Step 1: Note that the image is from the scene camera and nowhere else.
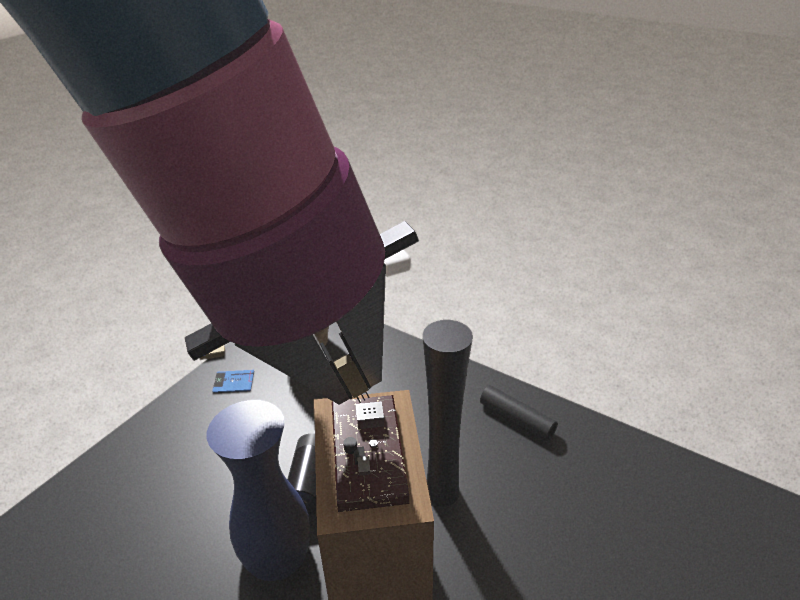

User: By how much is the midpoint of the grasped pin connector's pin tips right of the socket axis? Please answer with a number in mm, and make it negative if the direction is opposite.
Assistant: -2.5
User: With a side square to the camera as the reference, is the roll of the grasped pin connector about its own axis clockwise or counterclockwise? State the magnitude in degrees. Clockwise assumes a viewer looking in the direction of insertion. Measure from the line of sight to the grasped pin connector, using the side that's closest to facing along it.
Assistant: Unclear from this view: probably between 19° clockwise and 10° counterclockwise. I'd look again from closer, or from another side.
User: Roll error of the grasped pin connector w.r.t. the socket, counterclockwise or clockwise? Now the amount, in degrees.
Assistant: Can't tell exactly from this view: somewhere between 1° clockwise and 28° counterclockwise. A closer look or another angle would help.
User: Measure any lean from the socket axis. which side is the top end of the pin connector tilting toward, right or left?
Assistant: left
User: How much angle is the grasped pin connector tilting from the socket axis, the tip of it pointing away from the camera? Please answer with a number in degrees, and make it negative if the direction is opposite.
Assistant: 1
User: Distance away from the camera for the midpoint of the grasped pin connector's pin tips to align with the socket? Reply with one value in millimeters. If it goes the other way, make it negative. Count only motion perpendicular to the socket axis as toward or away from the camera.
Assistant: 0.4
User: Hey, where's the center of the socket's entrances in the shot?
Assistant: [369, 410]
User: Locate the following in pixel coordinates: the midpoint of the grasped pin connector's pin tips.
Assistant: [363, 398]
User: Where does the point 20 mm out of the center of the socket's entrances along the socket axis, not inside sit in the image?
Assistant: [367, 382]
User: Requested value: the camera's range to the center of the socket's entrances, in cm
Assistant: 33.6 cm
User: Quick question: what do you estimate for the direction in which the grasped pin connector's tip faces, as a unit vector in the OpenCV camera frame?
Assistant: [0.31, 0.73, 0.61]
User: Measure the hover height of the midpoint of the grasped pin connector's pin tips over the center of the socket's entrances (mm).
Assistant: 9.6 mm
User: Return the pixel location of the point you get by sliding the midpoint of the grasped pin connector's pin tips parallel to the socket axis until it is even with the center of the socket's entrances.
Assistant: [364, 411]
